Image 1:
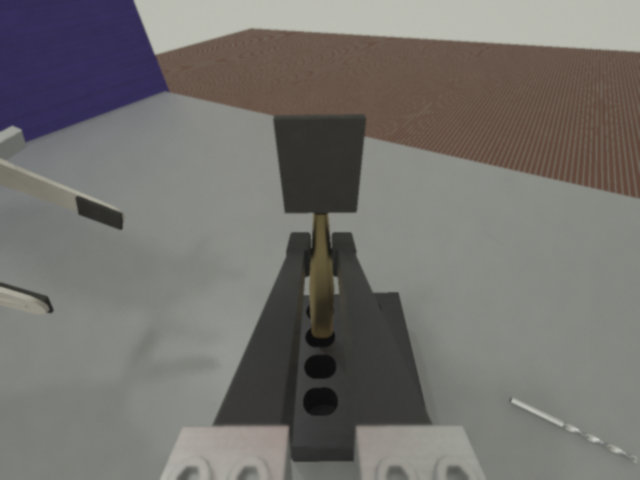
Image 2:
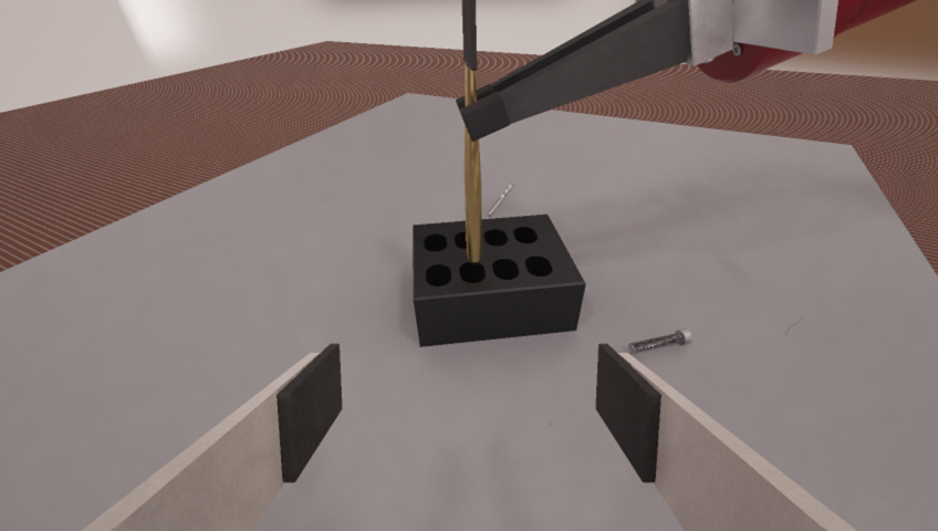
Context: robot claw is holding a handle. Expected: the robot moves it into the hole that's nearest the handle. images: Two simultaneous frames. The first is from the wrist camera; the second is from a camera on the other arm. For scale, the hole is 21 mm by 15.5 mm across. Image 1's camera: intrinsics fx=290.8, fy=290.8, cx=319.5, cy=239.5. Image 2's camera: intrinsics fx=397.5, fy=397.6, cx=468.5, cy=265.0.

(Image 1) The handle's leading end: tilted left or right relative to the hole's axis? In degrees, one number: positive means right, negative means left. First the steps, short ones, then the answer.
Leading end at (322, 334)
50 mm back along its center line: (321, 290)
If it were straight, that would be at (317, 290)
The difference has a component of 4.0 px right
At about 1.81 px/mm, that's 4.0 / 1.81 = 2.2 mm
Its top leans asin(2.2 / 50) = 3° that way, so its leading end points left
Final answer: -3
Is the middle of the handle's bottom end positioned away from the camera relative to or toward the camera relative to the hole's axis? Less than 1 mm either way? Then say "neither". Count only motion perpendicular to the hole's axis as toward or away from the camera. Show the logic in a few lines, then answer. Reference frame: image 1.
Image 1: leading end at (322, 334), hole at (320, 336)
Image 2: leading end at (474, 261), hole at (472, 272)
Let g be the gap along the axis, d the offset away from image 1's camera, and s the offset to the right in image 1
s ≈ 1.6 mm
In image 1 it looks 1.3 mm out along the axis: 0.46 g + 0.89 d - 0.01 s = 1.3
In image 2 it looks 6.5 mm out along the axis: 0.78 g - 0.13 d + 0.61 s = 6.5
Solving: g = 6.7 mm, d = -2.0 mm
Final answer: toward
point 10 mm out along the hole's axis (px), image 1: (319, 329)
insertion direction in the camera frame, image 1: [0.06, 0.71, 0.70]
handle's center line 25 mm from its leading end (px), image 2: (473, 224)
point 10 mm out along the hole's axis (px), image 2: (472, 258)
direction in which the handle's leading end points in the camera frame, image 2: [0.03, 0.82, 0.57]
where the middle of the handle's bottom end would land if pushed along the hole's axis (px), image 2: (474, 269)
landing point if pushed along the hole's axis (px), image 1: (322, 339)
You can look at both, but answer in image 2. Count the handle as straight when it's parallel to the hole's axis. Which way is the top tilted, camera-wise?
Away from the camera.
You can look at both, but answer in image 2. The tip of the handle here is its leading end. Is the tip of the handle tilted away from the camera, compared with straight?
No
